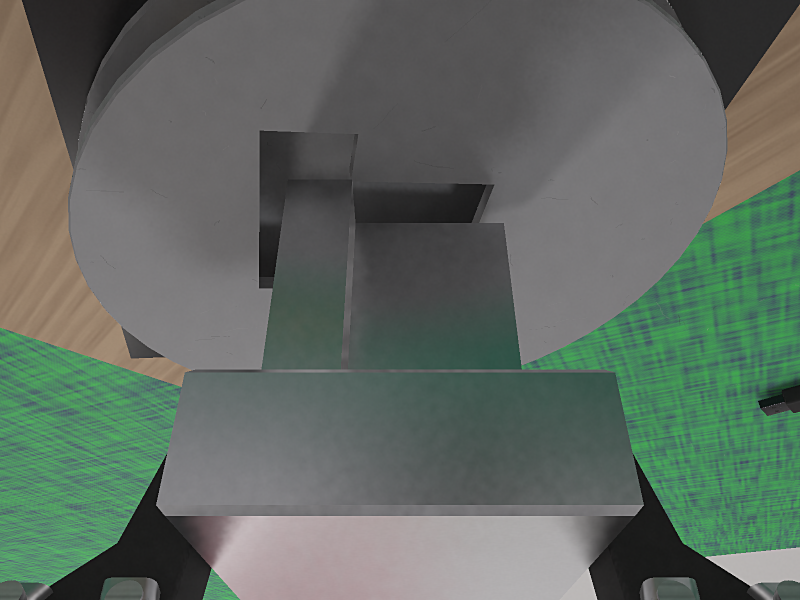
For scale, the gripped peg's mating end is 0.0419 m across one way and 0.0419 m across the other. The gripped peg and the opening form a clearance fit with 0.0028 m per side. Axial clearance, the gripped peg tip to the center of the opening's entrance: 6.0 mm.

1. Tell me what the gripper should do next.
Swing the gripped peg's tail end 8.0° to the right and 2.5° further from the camera, pivoting on its leading end. Roll it 9.9° clockwise, as seen from its tail end. Shift the gripped peg 4.5 mm to the left and 4.0 mm nearer to the camera. Then guide it straight in.
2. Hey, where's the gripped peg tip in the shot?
(400, 251)
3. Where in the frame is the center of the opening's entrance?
(373, 221)
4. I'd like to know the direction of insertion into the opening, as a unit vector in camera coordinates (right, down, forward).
[-0.14, -0.82, 0.55]
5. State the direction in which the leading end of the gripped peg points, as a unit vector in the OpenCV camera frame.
[0.00, -0.81, 0.58]
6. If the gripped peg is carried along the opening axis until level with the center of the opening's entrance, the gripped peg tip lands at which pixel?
(396, 230)
